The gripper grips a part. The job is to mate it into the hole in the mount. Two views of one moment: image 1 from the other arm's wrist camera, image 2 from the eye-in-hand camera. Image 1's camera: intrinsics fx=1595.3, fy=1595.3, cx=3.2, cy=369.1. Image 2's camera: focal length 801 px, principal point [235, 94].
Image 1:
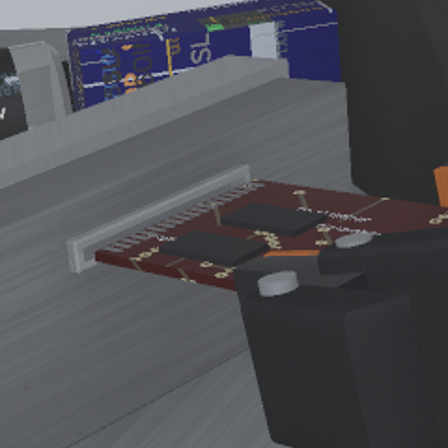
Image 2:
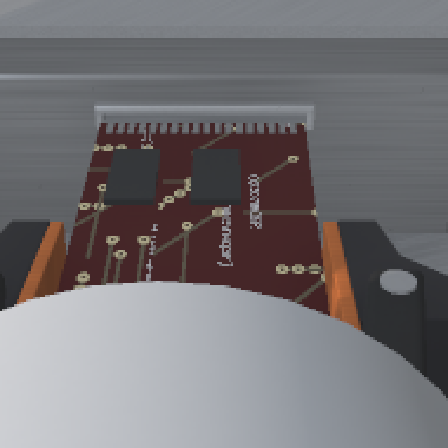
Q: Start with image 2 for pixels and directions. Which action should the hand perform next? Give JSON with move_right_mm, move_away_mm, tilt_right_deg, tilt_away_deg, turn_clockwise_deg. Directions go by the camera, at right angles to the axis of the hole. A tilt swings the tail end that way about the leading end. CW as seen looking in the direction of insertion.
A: {"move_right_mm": 0.3, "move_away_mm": 0.2, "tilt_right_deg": 0, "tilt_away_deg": 0, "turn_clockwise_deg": 0}
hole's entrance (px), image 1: [168, 217]
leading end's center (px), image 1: [177, 218]
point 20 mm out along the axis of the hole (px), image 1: [266, 234]
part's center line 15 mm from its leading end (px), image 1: [250, 231]
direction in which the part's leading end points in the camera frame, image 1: [-0.67, -0.20, 0.71]
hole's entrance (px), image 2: [204, 119]
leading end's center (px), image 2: [202, 125]
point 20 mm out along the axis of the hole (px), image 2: [200, 184]
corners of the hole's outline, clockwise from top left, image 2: [102, 114], [306, 114], [306, 124], [103, 124]
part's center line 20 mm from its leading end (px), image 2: [198, 191]
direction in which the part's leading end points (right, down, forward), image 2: [0.00, -0.53, 0.85]
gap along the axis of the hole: 2.2 mm
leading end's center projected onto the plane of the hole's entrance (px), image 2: [203, 118]
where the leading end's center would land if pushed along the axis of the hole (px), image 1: [167, 216]

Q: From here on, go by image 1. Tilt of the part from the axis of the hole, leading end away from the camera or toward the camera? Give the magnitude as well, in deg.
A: 0°
